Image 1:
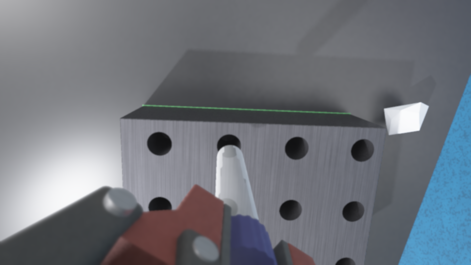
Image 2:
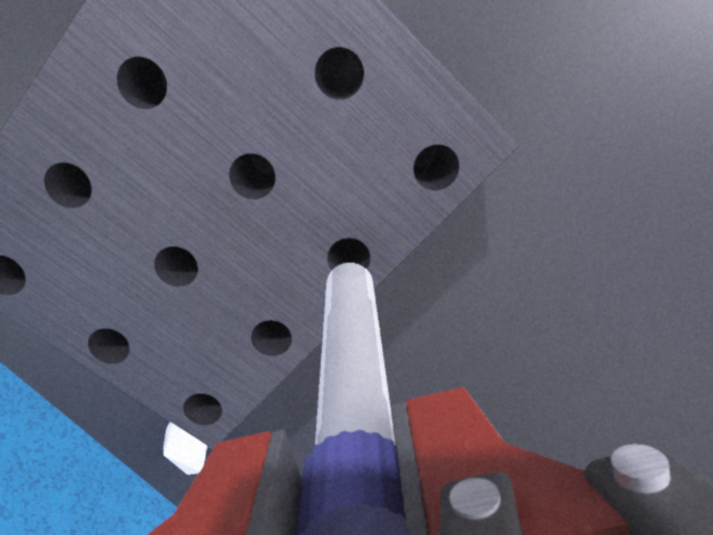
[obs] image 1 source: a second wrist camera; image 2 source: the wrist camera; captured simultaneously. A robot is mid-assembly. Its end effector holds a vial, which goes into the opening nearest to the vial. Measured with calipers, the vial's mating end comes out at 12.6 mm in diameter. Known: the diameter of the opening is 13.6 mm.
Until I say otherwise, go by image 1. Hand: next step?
It's lined up and straight, so guide it straight in.
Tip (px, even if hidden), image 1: (230, 157)
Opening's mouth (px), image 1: (229, 146)
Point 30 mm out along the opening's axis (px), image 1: (230, 164)
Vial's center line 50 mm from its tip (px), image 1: (234, 204)
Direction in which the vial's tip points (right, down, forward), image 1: [-0.05, -0.23, 0.97]
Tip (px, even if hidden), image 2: (349, 283)
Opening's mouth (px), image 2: (348, 258)
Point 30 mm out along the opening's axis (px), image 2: (350, 299)
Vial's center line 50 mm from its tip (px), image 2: (353, 390)
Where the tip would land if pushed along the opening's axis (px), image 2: (348, 258)
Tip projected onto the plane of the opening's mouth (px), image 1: (228, 146)
